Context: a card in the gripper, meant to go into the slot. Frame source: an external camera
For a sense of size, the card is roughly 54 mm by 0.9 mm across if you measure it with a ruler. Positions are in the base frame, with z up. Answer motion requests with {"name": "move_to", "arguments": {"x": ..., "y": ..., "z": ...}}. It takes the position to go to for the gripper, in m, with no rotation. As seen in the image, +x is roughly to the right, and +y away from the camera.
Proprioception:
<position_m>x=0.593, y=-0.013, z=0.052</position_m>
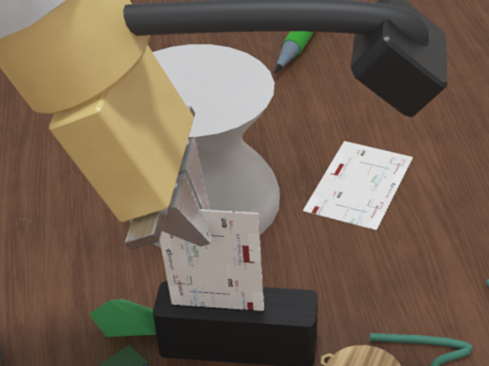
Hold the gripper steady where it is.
{"name": "move_to", "arguments": {"x": 0.593, "y": -0.013, "z": 0.052}}
